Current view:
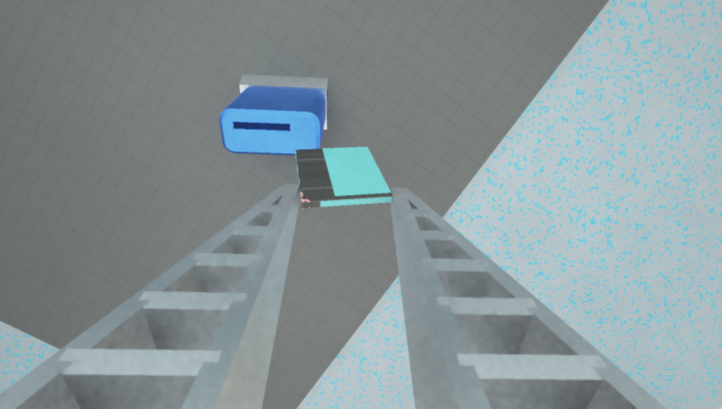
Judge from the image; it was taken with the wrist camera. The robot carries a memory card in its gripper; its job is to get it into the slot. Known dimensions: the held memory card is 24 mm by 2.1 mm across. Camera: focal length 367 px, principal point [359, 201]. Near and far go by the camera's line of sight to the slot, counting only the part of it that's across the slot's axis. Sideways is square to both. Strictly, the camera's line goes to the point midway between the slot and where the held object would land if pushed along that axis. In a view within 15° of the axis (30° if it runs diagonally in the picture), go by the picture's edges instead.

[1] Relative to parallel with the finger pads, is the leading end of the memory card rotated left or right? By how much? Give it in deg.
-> 10° left
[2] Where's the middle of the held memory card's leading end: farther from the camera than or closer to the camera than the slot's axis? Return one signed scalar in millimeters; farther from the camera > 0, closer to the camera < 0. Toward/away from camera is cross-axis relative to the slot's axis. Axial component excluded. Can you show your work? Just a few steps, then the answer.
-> Leading end at [332, 150], slot at [261, 126]
Gap along the axis ≈ 45.5 mm
Pushed straight in, it lands at [336, 110]
Its miss has a component of 44.7 px closer to the camera
Scale that way ≈ 2.15 px/mm
Offset = 44.7 / 2.15 = 20.8 mm
Final answer: -20.8
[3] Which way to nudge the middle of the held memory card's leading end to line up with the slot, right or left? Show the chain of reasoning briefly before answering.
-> Leading end at [332, 150], slot at [261, 126]
Gap along the axis ≈ 45.5 mm
Pushed straight in, it lands at [336, 110]
Its miss has a component of 64.1 px right
Scale that way ≈ 2.32 px/mm
Offset = 64.1 / 2.32 = 27.6 mm
Final answer: left
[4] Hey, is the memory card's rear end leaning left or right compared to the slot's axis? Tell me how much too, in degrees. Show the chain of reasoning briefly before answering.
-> Leading end at [332, 150]
30 mm back along its center line: [347, 198]
If it were straight, that would be at [326, 194]
The difference has a component of 20.0 px right
At about 3.74 px/mm, that's 20.0 / 3.74 = 5.3 mm
Its rear end leans asin(5.3 / 30) = 10° that way, so its leading end points left
Final answer: 10° right
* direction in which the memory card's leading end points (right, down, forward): [-0.20, -0.53, 0.82]
